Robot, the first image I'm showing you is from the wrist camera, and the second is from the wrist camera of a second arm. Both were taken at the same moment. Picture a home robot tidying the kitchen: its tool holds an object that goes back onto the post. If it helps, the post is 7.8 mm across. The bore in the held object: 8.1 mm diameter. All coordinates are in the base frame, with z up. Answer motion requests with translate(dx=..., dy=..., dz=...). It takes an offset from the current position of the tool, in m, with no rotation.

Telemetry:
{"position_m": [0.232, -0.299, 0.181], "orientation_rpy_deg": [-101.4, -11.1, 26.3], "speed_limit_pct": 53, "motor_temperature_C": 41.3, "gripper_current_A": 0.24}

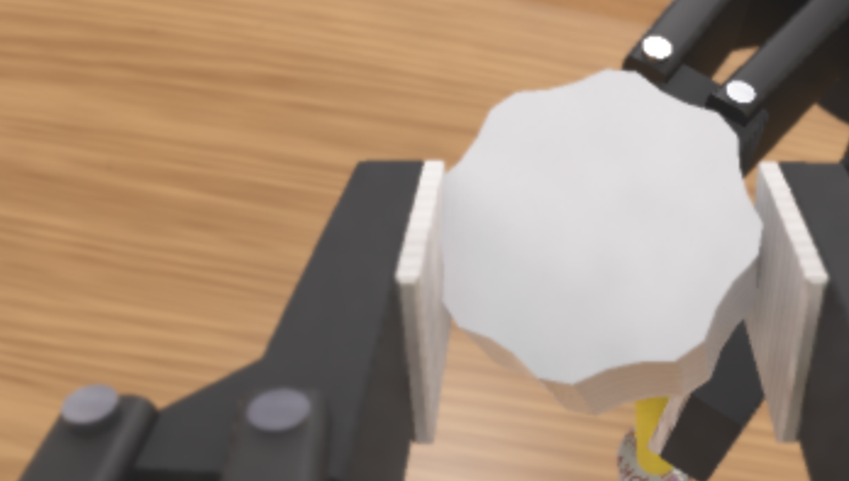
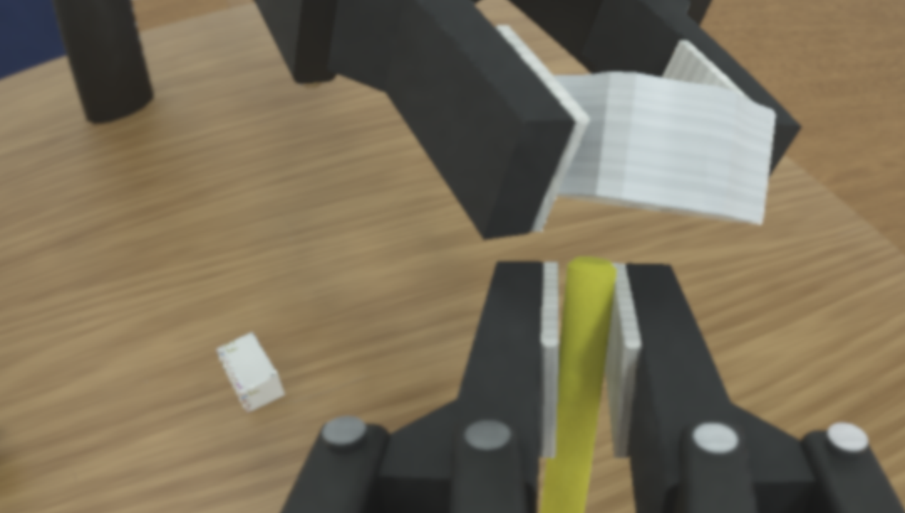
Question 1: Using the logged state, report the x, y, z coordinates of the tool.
[0.232, -0.299, 0.181]

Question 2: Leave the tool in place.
translate(dx=0.000, dy=0.000, dz=0.000)
